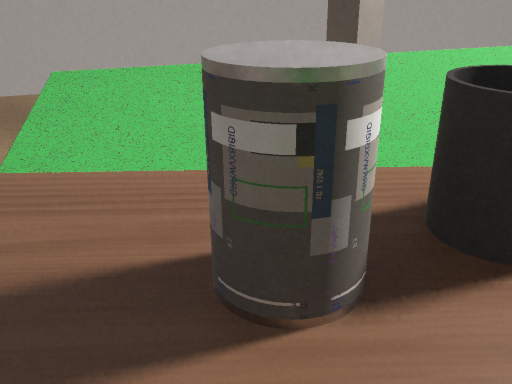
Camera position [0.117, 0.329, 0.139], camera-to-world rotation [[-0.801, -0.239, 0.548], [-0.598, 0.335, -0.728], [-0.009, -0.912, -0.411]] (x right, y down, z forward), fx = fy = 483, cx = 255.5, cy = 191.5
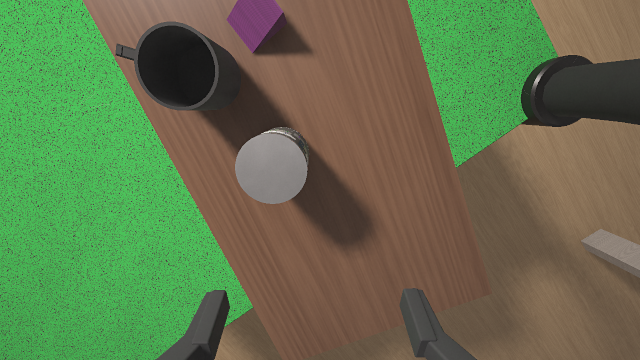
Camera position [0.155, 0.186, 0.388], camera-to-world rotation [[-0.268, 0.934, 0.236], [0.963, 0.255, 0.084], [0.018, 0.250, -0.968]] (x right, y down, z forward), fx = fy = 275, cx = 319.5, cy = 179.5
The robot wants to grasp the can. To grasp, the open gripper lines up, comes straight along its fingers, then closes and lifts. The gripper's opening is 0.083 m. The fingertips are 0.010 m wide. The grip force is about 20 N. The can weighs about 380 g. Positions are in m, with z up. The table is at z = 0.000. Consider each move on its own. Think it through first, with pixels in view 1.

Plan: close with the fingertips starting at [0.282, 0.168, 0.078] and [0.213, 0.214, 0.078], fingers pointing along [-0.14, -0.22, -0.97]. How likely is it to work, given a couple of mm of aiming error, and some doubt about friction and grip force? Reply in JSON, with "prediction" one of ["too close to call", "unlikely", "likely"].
Open fingertips: [182, 114] and [233, 175]
Their height above the table: 0.078 m
Way in: clear.
The fingers overlap it by 0.009 m from their tips.
They meet a corner or a slope.
That's too steep for friction to hold.
Answer: {"prediction": "unlikely"}

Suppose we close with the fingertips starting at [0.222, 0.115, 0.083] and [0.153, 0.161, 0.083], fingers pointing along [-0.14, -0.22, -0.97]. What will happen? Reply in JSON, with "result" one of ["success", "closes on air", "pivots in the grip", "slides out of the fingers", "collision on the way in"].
Open fingertips: [345, 98] and [466, 151]
Their height above the table: 0.083 m
Way in: a finger hits the can at [321, 42].
Answer: {"result": "collision on the way in"}

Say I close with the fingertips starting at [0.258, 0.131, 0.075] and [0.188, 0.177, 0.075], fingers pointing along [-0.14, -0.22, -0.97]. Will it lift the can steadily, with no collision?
Open fingertips: [267, 109] and [350, 163]
Their height above the table: 0.075 m
Way in: clear.
The fingers overlap it by 0.037 m from their tips.
Width at the pads: 0.073 m
Once gripped, the pads press on it head-on.
Weight: about 380 g
Center of mass: [290, 177]
The pads can hold that.
Answer: Yes.

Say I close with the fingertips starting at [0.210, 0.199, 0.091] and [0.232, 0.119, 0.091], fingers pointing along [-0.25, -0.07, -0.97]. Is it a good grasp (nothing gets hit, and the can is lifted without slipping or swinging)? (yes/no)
Open fingertips: [267, 126] and [325, 79]
Their height above the table: 0.091 m
Way in: clear.
The fingers overlap it by 0.021 m from their tips.
Width at the pads: 0.073 m
Once gripped, the pads press on it head-on.
Weight: about 380 g
Center of mass: [290, 177]
The pads can hold that.
Answer: yes

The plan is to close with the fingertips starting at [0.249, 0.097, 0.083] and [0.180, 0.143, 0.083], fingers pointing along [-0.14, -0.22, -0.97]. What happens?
Open fingertips: [316, 85] and [410, 126]
Their height above the table: 0.083 m
Way in: clear.
The fingers overlap it by 0.029 m from their tips.
They meet a corner or a slope.
That's too steep for friction to hold.
Answer: It slips out as the fingers close.

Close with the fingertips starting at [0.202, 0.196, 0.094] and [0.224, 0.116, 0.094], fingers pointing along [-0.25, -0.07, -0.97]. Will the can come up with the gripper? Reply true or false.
Open fingertips: [290, 121] and [342, 75]
Their height above the table: 0.094 m
Way in: clear.
The fingers overlap it by 0.018 m from their tips.
Width at the pads: 0.073 m
Once gripped, the pads press on it about 5° from head-on.
Weight: about 380 g
Center of mass: [290, 177]
The pads can hold that.
Answer: true
